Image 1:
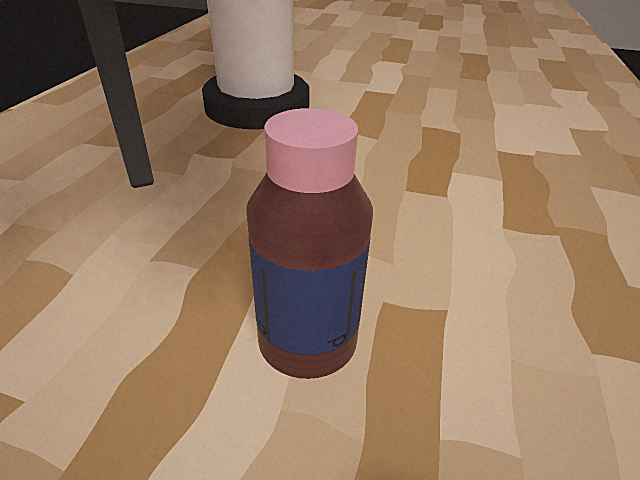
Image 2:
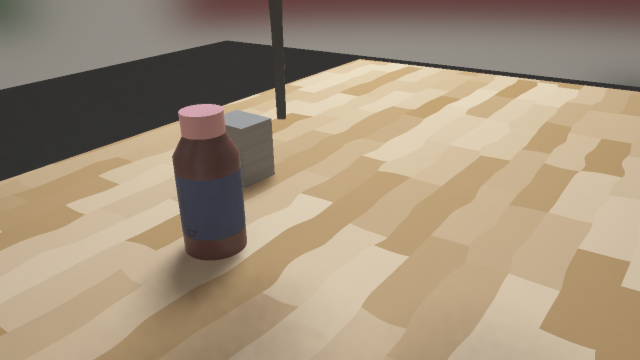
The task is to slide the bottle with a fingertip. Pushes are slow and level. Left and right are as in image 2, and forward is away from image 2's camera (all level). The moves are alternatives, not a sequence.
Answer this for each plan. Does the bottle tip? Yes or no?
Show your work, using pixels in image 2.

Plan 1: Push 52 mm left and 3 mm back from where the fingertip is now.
Center of mass: (210, 188)
Path: (281, 117) to (198, 120)
The push is 90 mm up, and the edge of the base is 21 mm past the center of mass.
Tipping takes table friction over about 0.2, and most tables have more.
Answer: Yes

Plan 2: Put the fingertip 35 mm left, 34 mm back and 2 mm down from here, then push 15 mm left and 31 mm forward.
Center of mass: (210, 188)
Path: (217, 138) to (202, 122)
The push is 89 mm up, and the edge of the base is 21 mm past the center of mass.
Tipping takes table friction over about 0.2, and most tables have more.
Answer: Yes
